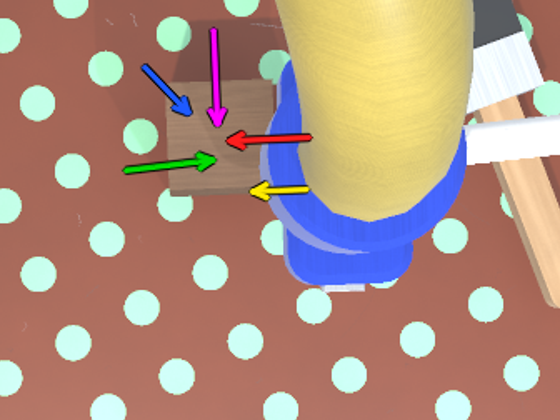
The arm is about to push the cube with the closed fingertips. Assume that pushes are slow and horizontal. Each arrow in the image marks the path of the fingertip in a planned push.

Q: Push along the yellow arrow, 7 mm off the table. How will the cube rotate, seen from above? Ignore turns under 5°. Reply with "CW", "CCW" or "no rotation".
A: CW
